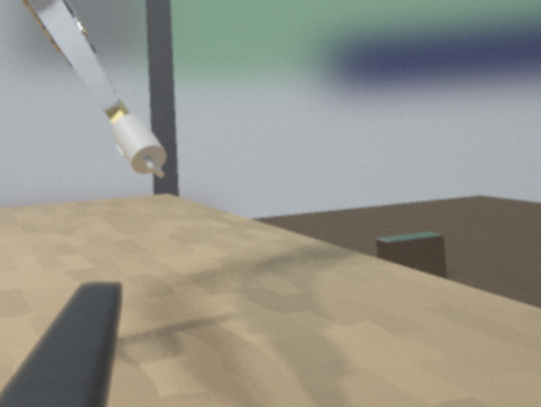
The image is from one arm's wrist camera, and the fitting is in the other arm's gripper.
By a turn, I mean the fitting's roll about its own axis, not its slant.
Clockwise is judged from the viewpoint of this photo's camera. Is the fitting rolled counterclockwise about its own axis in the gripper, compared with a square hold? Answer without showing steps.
Yes
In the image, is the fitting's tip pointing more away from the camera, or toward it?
Toward
